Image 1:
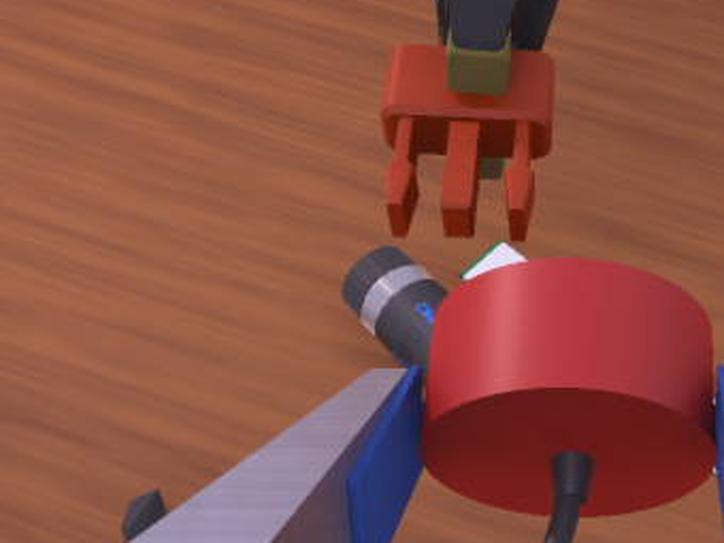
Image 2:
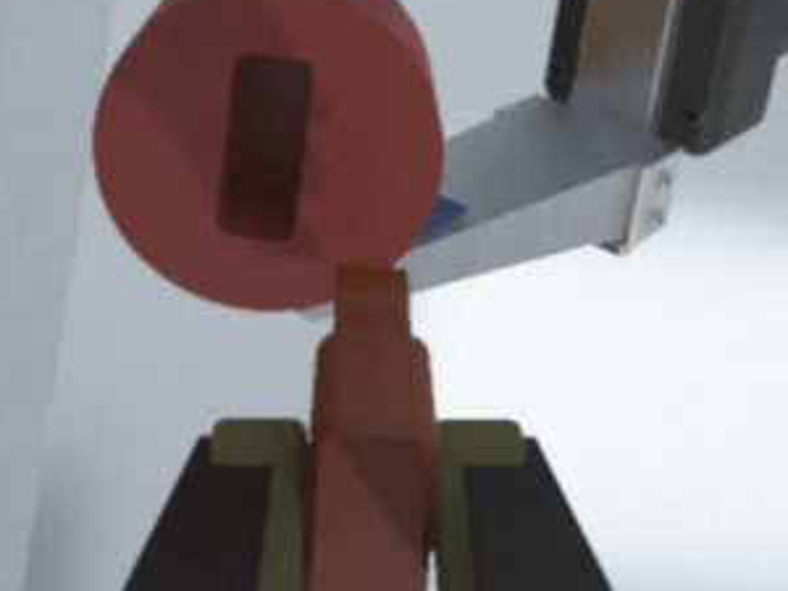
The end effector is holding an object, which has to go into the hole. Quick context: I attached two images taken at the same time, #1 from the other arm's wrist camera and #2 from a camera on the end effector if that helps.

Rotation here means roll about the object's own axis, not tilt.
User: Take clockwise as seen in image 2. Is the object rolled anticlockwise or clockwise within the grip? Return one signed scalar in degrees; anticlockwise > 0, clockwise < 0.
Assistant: -3.5
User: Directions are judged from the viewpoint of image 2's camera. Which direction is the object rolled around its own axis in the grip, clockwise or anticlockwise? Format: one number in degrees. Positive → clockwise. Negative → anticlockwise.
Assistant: 3.5
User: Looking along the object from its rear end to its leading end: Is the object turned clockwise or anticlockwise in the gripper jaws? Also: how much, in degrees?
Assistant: Clockwise, 3.5°
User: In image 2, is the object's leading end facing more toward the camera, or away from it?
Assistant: Away
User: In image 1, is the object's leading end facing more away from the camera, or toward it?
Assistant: Toward
